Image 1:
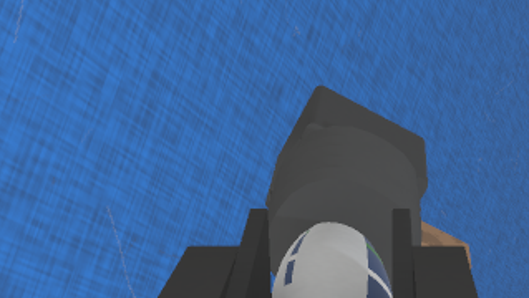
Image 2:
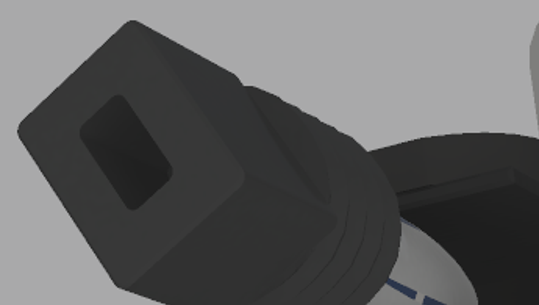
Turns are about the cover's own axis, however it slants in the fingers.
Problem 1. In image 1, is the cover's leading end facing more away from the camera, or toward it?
Away
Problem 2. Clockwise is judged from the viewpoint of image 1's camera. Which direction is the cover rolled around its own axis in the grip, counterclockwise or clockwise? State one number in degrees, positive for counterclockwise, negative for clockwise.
-29
